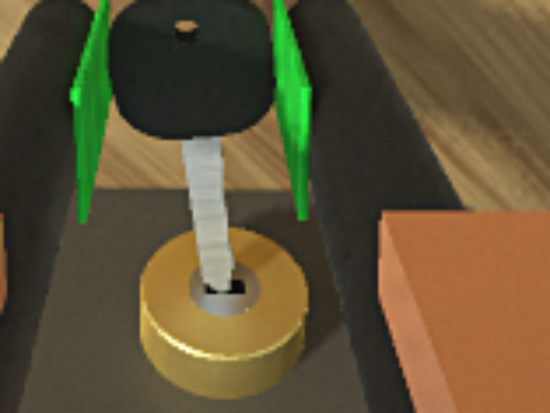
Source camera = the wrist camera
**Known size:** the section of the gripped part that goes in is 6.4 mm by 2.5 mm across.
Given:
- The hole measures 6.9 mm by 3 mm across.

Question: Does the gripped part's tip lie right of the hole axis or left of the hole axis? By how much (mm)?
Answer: Left, 0.2 mm
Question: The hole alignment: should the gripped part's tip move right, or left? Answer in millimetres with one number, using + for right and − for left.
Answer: 0.2
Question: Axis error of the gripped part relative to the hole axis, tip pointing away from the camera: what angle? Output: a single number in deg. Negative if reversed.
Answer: 0
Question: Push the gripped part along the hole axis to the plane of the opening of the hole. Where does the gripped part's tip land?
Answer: (223, 287)
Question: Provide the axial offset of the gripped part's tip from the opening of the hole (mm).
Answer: 0.3 mm
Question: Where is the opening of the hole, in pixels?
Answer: (224, 287)
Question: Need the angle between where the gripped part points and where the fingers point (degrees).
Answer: 75°
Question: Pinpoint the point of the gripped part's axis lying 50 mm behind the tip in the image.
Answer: (188, 44)
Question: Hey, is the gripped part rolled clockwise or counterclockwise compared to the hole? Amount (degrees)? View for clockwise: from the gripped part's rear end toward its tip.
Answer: Can't tell exactly from this view: probably between 22° clockwise and 7° counterclockwise. A closer look or another angle would help.
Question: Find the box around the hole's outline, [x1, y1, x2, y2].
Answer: [204, 279, 245, 294]
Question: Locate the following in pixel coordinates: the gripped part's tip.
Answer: (223, 285)
